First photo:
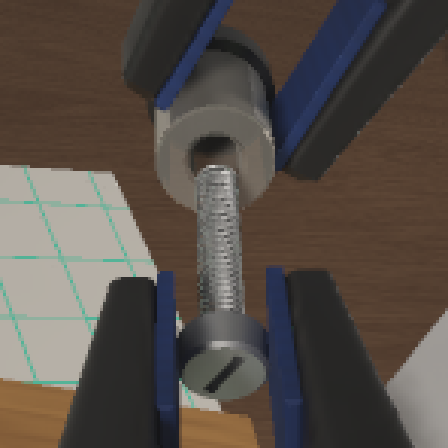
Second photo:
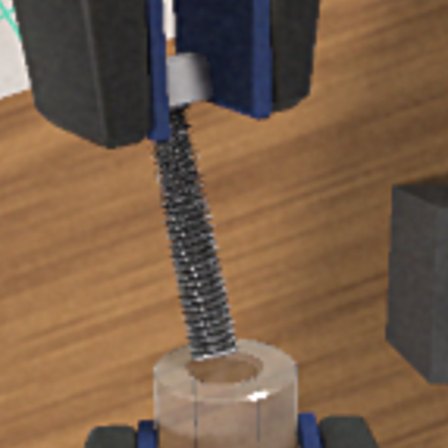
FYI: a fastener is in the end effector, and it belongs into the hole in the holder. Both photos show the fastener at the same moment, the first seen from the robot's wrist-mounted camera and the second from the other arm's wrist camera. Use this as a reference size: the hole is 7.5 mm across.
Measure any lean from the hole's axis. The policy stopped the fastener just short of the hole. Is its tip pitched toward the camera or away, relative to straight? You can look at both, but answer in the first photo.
Its tip is pitched toward the camera.
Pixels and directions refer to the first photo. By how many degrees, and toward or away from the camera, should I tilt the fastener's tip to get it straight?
18 degrees, away from the camera.
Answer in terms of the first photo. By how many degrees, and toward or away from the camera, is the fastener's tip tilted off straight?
18 degrees, toward the camera.
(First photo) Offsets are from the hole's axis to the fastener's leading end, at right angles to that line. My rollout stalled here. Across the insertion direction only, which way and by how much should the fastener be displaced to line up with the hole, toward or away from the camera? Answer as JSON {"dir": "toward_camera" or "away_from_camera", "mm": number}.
{"dir": "toward_camera", "mm": 2.0}
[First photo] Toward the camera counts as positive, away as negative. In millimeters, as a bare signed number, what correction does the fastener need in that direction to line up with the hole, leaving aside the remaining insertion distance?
2.0
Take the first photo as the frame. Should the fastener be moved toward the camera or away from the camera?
toward the camera
